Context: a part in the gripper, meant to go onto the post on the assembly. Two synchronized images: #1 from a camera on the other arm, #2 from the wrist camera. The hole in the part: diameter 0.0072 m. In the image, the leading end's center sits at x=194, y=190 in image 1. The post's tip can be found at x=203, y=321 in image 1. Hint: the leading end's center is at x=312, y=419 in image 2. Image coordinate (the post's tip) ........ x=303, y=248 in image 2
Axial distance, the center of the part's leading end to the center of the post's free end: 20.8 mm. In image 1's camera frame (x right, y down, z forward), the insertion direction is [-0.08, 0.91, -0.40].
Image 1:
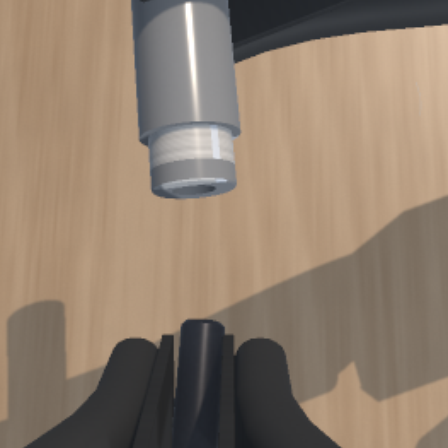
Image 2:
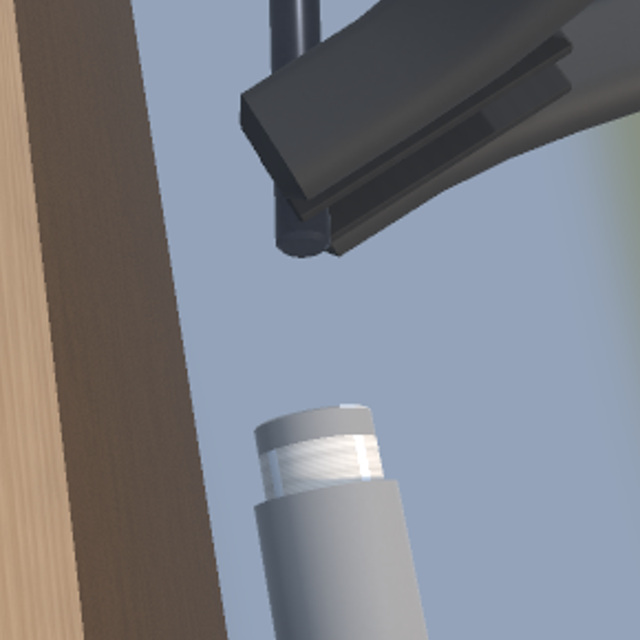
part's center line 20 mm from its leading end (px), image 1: x=185, y=73
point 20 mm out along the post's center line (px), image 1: x=212, y=195
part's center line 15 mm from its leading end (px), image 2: x=335, y=546
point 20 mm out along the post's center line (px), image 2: x=308, y=405
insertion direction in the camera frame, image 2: [-0.04, -0.94, 0.33]
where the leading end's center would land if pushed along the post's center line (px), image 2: x=306, y=258
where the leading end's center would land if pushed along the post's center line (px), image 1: x=183, y=320

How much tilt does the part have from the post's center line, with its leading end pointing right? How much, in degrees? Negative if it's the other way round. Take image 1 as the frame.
+9.0

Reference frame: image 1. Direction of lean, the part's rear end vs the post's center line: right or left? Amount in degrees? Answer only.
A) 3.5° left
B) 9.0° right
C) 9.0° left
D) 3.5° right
C

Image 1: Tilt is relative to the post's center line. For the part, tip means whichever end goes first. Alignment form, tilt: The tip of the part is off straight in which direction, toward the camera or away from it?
The tip is off straight by 5.8° away from the camera.

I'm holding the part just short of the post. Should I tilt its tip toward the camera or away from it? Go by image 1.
Toward the camera.

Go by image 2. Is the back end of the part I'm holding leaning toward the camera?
No.

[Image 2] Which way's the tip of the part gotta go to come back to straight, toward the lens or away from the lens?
Away
